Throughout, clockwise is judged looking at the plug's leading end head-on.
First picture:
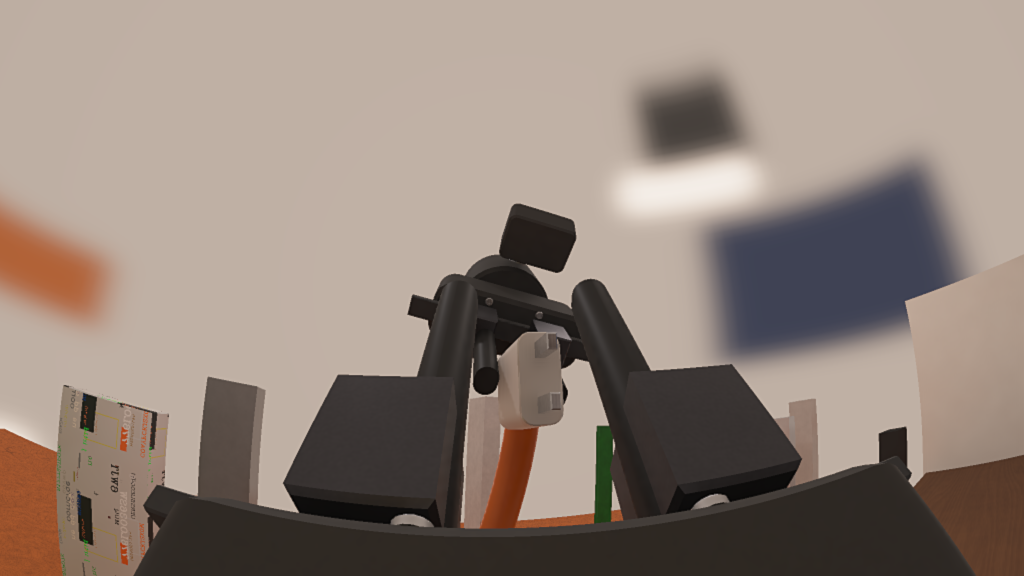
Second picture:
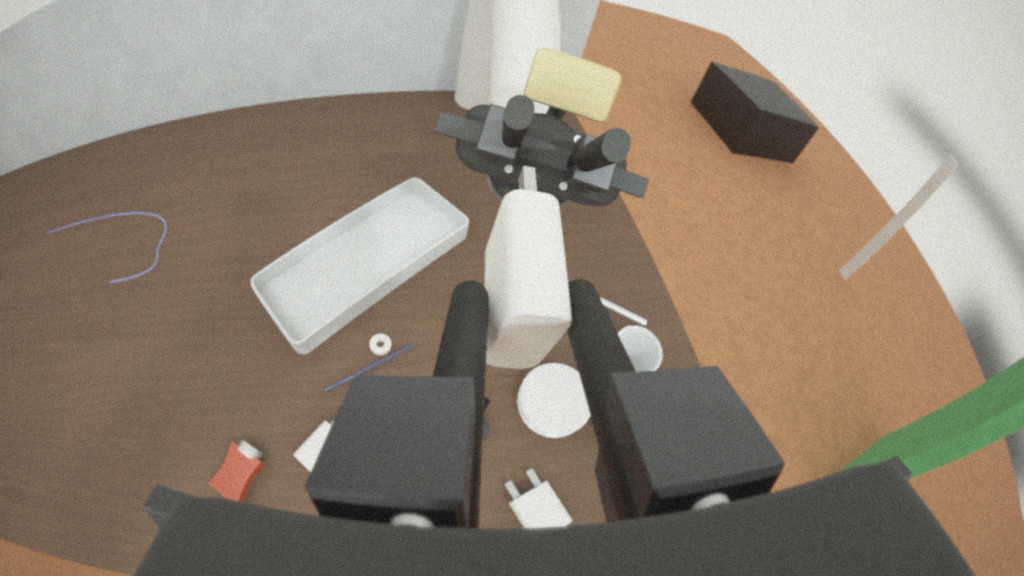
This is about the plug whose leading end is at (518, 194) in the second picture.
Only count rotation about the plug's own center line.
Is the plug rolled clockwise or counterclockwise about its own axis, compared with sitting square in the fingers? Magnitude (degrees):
Counterclockwise, 14°
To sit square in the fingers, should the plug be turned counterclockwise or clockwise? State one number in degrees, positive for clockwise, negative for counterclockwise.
14
